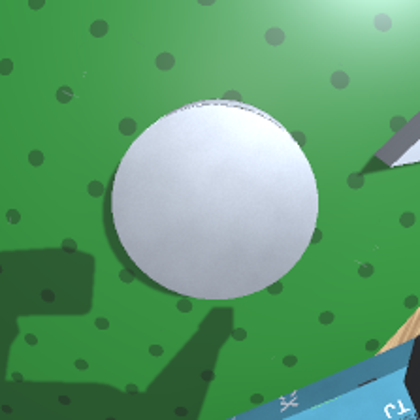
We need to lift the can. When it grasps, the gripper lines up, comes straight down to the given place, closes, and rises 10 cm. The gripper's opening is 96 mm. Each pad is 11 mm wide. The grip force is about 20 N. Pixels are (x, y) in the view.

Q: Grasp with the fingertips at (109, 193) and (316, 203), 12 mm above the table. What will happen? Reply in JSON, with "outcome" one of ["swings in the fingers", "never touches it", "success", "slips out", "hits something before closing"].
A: {"outcome": "success"}
